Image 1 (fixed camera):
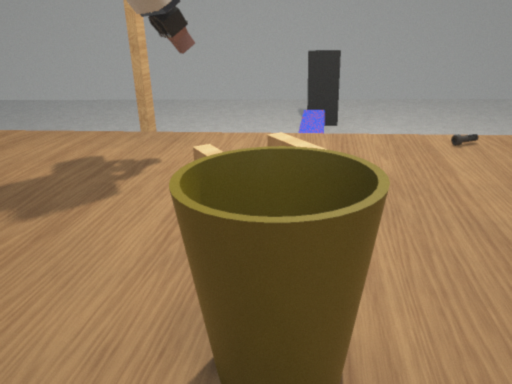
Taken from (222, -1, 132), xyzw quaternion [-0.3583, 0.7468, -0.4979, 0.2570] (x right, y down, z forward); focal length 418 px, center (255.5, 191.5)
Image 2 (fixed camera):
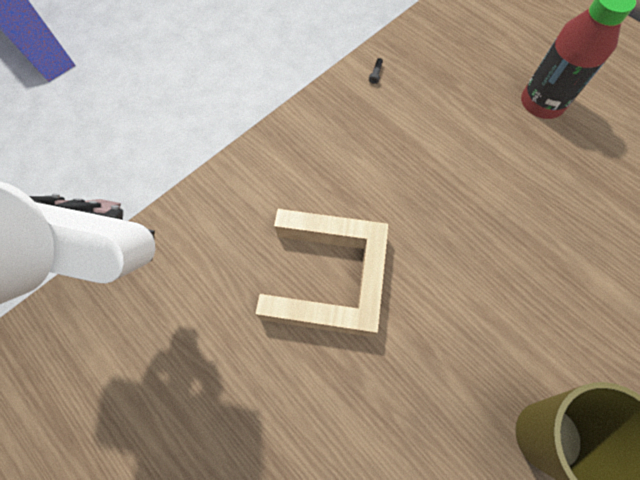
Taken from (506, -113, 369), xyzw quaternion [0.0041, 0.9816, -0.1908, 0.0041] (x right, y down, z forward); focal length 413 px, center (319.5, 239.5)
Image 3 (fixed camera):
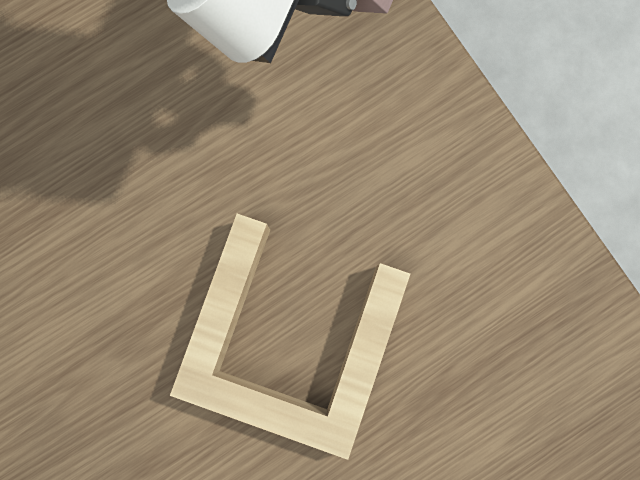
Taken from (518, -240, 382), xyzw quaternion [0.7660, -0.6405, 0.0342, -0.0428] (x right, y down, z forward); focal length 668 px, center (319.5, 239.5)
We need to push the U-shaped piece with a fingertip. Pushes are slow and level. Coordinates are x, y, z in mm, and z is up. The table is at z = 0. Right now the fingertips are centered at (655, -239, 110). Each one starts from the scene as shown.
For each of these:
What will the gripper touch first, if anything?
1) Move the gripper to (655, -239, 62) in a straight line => Nothing
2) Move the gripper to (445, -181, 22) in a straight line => The U-shaped piece
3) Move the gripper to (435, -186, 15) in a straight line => The U-shaped piece
